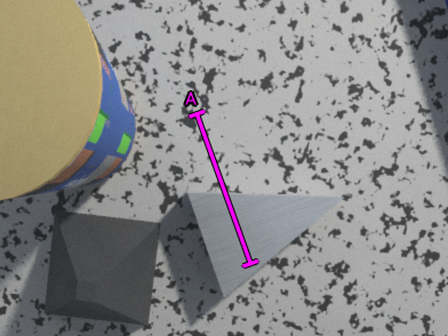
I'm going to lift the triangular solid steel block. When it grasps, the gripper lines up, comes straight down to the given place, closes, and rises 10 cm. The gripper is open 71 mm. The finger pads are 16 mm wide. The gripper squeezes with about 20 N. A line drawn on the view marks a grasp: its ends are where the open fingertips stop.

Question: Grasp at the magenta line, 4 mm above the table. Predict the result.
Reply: A finger hits the triangular solid steel block on the way in.
